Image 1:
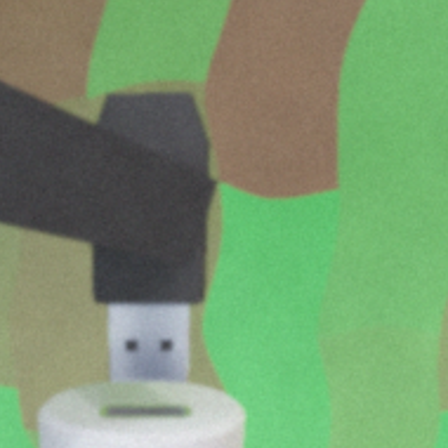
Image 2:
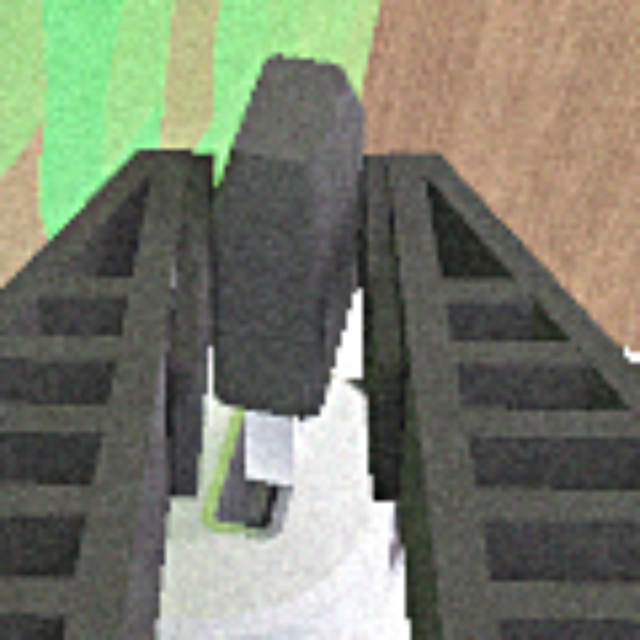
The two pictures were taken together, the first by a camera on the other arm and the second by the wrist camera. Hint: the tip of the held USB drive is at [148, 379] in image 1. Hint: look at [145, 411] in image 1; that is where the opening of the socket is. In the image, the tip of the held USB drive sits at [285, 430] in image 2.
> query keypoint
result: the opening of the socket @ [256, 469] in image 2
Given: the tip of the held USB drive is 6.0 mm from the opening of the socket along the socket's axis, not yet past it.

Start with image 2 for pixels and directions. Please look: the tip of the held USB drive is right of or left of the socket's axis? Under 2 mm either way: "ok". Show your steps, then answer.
Tip at [285, 430], socket at [256, 469]
Gap along the axis ≈ 6.0 mm
Pushed straight in, it lands at [285, 470]
Its miss has a component of 28.9 px right
Scale that way ≈ 10.85 px/mm
Offset = 28.9 / 10.85 = 2.7 mm
Answer: right

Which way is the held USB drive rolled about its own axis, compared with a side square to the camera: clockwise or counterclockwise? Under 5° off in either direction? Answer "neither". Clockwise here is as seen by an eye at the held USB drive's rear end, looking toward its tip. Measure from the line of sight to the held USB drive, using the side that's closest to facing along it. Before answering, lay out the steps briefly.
Across its tip, its midline runs from [261, 425] to [310, 435]
Square to the camera, that would run from [260, 430] to [310, 430]
So it's rolled about 13° clockwise
Answer: clockwise

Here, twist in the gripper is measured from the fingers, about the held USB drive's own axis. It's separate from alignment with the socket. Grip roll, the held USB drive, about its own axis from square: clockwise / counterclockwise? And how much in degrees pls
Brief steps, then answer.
Across its tip, its midline runs from [261, 425] to [310, 435]
Square in the fingers, that would run from [260, 430] to [310, 430]
So it's rolled about 13° clockwise
Answer: clockwise, 13°

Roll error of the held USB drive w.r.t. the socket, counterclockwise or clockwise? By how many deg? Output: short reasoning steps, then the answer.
Across its tip, its midline runs from [261, 425] to [310, 435]
Matched to the socket, that would run from [261, 426] to [310, 434]
So it's rolled about 1° clockwise
Answer: clockwise, 1°
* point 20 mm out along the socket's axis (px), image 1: [146, 283]
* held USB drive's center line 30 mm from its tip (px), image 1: [149, 167]
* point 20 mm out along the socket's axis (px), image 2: [255, 326]
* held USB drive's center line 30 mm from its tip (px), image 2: [289, 192]
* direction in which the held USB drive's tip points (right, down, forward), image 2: [-0.02, 0.73, 0.69]
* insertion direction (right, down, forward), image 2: [-0.02, 0.73, 0.69]
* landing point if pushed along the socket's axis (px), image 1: [148, 416]
